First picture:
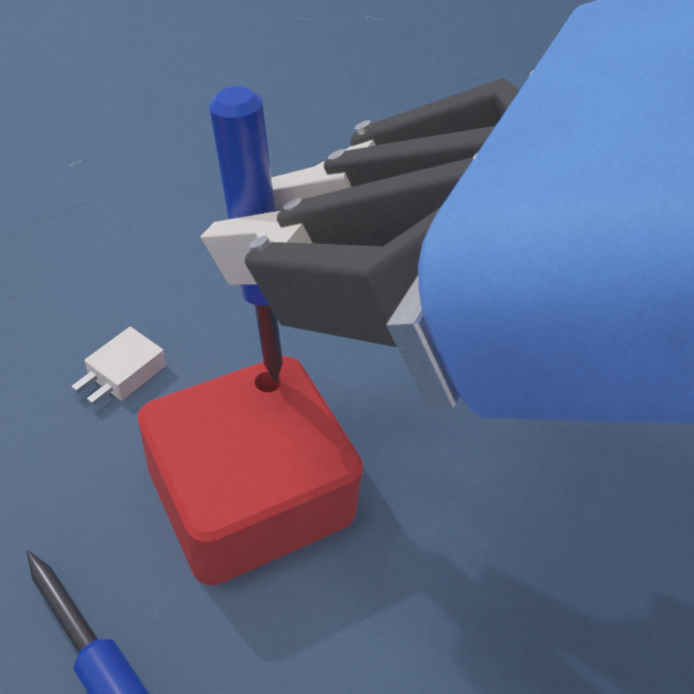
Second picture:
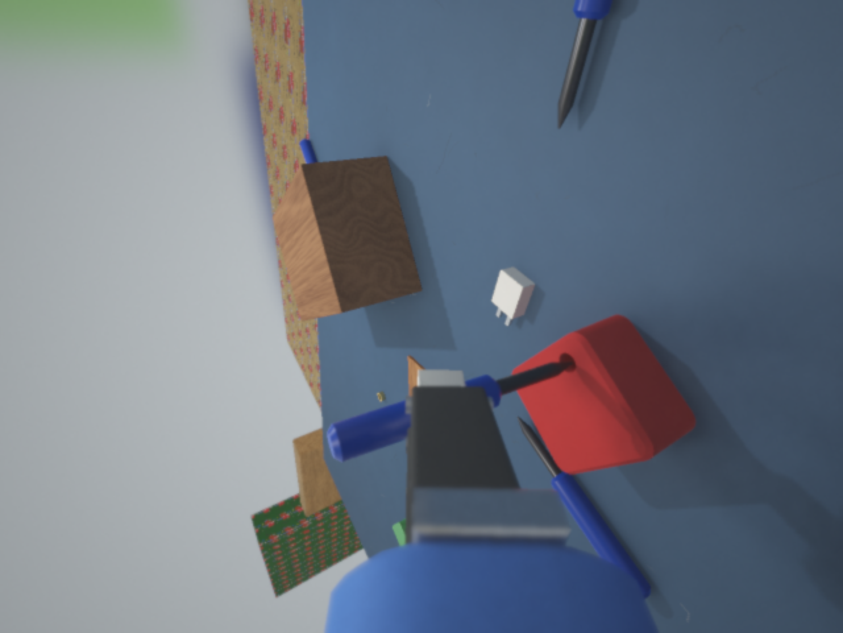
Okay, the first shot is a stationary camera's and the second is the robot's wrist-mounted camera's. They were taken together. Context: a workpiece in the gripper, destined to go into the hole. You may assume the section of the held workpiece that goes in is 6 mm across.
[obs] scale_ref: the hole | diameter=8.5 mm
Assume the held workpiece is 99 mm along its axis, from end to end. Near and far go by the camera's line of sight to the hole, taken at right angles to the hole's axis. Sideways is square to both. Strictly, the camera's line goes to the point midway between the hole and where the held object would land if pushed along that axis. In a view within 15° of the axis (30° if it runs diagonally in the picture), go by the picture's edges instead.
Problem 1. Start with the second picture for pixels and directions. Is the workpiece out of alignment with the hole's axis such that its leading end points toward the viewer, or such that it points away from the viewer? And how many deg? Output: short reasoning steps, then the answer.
Leading end at (571, 363)
50 mm back along its center line: (464, 399)
If it were straight, that would be at (473, 408)
The difference has a component of 5.6 px away from the viewer
At about 1.4 px/mm, that's 5.6 / 1.4 = 4.0 mm
Its back end leans asin(4.0 / 50) = 5° that way, so its leading end points toward the viewer
So: toward, 5°

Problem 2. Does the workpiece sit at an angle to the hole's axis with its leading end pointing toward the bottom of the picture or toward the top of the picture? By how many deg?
down, 5°

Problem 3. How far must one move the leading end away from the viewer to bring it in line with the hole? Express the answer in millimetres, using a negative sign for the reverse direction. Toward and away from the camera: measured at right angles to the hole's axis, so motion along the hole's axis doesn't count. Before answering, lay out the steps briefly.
The second picture: leading end at (571, 363), hole at (567, 362)
The first picture: leading end at (276, 381), hole at (267, 381)
Let g be the gap along the axis, d the offset away from the second picture's camera, and s the offset downward in the second picture
s ≈ 0.8 mm
In the second picture it looks -1.5 mm out along the axis: 0.72 g + 0.69 d = -1.5
In the first picture it looks 2.6 mm across the axis (right is positive): -0.93 d + 0.37 s = 2.6
Solving: g = 0.3 mm, d = -2.5 mm
So: 2.5
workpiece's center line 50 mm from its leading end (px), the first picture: (258, 260)
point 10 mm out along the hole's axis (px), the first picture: (268, 361)
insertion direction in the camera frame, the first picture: [-0.07, 0.66, 0.75]
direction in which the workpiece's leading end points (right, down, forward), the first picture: [0.04, 0.69, 0.72]
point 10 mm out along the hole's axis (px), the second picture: (550, 370)
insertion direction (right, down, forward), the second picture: [0.86, -0.25, 0.45]
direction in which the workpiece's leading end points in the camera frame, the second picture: [0.91, -0.21, 0.35]
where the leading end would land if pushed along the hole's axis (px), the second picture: (572, 362)
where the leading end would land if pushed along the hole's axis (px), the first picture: (276, 381)
